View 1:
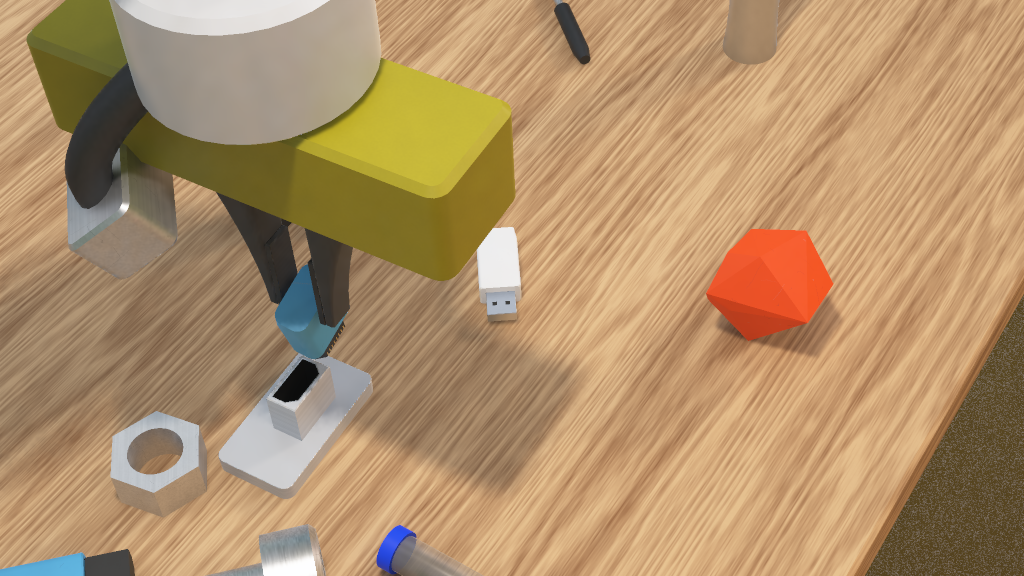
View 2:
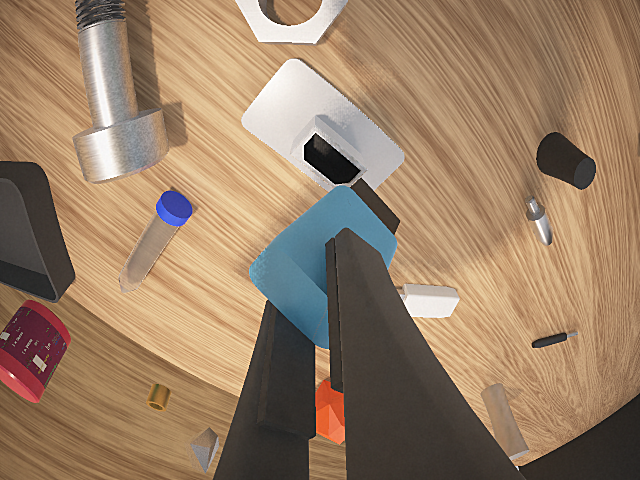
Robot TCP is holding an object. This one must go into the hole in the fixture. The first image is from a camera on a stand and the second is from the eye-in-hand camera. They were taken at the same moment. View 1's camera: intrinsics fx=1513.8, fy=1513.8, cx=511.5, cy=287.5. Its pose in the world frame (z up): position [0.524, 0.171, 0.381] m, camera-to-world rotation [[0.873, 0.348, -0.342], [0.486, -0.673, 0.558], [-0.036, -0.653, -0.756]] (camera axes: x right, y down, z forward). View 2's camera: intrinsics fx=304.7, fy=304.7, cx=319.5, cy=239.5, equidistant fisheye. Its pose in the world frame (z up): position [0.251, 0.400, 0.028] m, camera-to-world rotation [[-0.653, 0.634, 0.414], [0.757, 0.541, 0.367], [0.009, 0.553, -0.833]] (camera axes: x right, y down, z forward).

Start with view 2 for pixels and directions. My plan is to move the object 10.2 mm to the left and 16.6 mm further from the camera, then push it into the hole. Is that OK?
Not yet. That move goes the wrong way. Swing the object's rear end 22° to the right and 11° further from the camera, pivoting on its leading end. Move the object 10.2 mm to the left and 16.6 mm nearer to the camera. Then guide it straight in.
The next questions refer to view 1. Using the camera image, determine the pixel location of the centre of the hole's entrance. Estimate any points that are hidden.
(298, 382)
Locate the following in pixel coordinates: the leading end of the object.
(326, 336)
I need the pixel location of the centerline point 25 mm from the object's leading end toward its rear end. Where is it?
(316, 318)
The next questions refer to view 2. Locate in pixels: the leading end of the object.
(371, 206)
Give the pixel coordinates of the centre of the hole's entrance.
(329, 162)
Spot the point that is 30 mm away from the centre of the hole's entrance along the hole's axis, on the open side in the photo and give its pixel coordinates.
(333, 202)
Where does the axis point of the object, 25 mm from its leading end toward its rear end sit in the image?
(348, 239)
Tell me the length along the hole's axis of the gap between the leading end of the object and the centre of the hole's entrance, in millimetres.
6.4
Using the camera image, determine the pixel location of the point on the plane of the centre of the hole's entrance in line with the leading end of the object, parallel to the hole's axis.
(369, 198)
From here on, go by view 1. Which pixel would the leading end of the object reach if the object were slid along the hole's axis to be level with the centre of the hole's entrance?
(328, 346)
